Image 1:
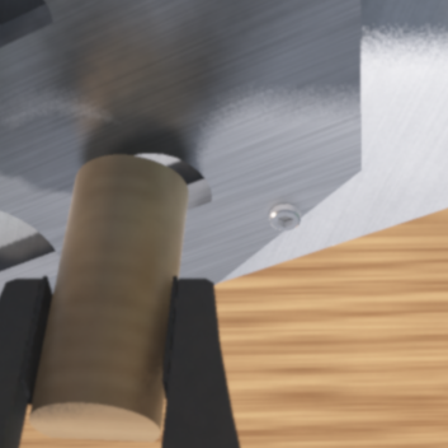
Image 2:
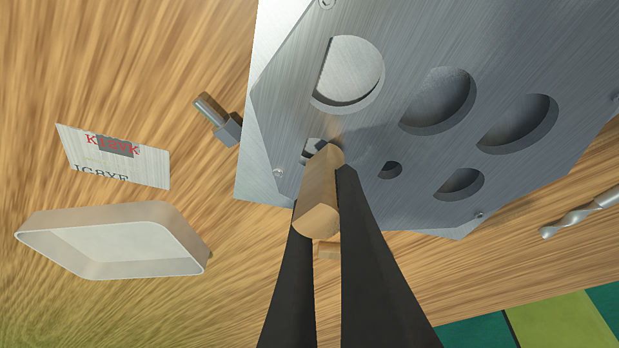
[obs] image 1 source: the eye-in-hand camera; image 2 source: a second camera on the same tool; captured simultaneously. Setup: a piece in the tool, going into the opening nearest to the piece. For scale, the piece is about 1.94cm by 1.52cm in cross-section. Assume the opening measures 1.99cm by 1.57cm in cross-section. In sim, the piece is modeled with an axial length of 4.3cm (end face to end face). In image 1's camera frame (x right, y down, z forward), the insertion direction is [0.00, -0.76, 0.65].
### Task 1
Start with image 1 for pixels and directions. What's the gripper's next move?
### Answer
Tilt the piece's back end 11° to the near side, pivoting on its leading end. Turn it 26° counterclockwise, as seen from its back end. Shift the piece 4 mm right and 4 mm to the far side. Then push it straight in.
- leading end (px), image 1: (132, 188)
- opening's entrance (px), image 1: (156, 195)
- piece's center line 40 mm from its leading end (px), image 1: (98, 408)
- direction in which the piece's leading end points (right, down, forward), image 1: [0.05, -0.87, 0.50]
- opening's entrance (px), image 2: (313, 153)
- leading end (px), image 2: (325, 159)
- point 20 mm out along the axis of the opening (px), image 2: (313, 182)
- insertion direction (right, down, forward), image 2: [0.02, -0.71, 0.70]
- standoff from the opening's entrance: 3 mm
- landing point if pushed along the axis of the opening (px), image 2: (325, 155)
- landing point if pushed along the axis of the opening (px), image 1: (134, 175)

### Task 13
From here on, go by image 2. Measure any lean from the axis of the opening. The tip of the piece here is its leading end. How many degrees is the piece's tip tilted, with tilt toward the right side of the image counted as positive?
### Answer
6°

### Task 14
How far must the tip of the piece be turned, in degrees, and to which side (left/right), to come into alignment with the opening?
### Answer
6 degrees, left
